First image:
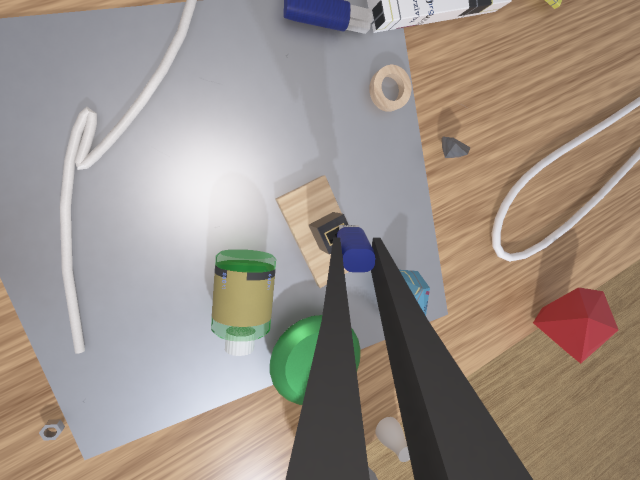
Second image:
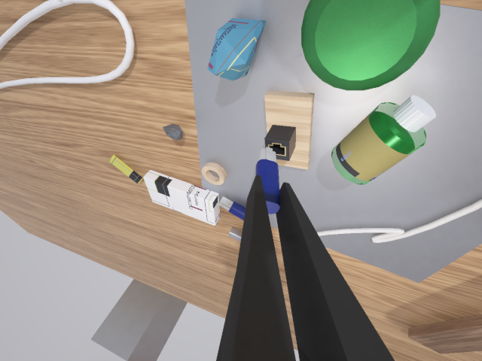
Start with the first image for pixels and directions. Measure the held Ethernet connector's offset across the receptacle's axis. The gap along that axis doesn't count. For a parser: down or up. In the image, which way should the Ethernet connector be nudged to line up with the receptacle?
down
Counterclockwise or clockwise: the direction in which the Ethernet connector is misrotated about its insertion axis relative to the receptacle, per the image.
clockwise
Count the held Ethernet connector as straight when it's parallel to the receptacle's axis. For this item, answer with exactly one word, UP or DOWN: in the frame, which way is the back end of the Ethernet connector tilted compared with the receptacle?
DOWN
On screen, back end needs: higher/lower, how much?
Higher, 13°
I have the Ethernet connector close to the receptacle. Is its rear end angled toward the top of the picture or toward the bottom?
Bottom
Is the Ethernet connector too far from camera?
Yes
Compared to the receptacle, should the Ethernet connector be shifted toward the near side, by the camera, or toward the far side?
Toward the near side, 4.5 mm.
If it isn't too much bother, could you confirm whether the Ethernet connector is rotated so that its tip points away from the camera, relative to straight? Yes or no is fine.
Yes
